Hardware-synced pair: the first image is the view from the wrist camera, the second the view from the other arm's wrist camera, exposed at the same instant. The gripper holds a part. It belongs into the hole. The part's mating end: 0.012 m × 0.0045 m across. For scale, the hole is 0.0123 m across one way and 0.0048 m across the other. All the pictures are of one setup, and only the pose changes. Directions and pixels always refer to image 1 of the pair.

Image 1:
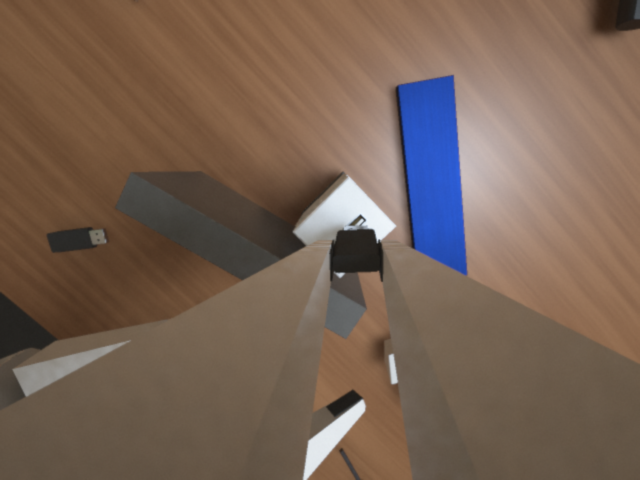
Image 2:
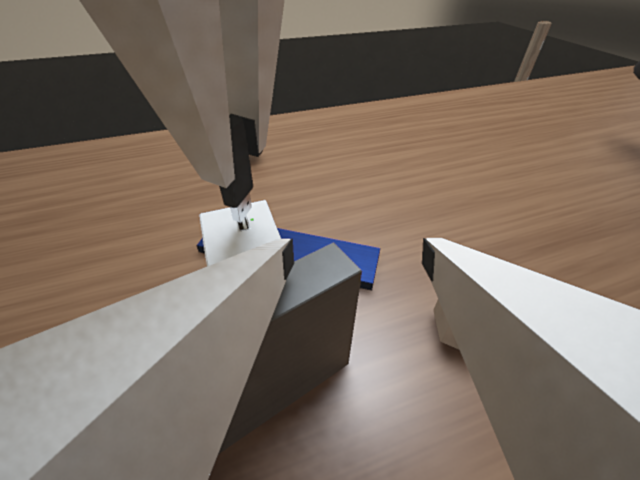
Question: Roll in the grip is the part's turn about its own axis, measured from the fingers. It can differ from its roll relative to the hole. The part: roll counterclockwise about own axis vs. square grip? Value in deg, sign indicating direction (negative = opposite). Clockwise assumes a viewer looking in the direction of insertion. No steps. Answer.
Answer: 2

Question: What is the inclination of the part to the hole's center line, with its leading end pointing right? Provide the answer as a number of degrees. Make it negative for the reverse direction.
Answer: 4

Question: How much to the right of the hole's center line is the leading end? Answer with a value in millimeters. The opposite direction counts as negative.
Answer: 0.1

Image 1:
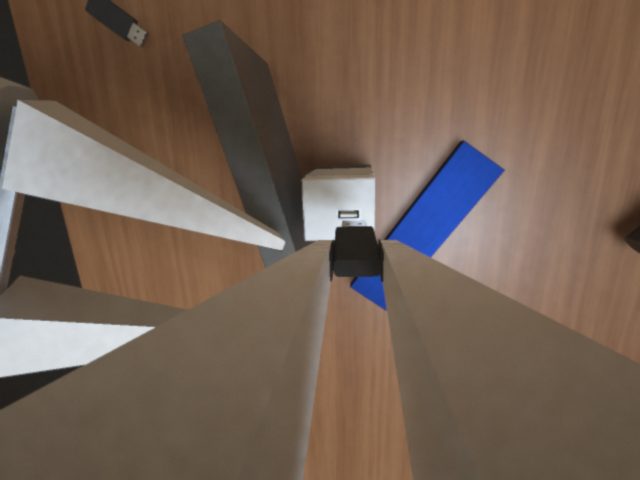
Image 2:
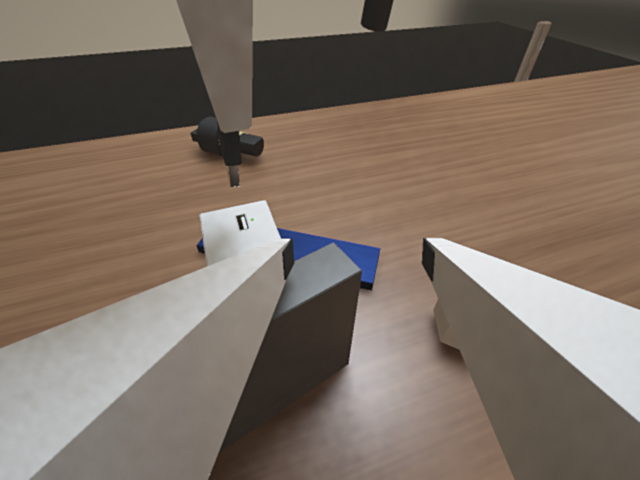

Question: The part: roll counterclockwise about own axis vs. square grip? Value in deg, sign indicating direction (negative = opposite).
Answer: 0

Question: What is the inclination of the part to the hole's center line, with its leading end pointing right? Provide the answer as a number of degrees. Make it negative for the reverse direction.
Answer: -2

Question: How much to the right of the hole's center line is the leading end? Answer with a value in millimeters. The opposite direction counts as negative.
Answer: 3.1
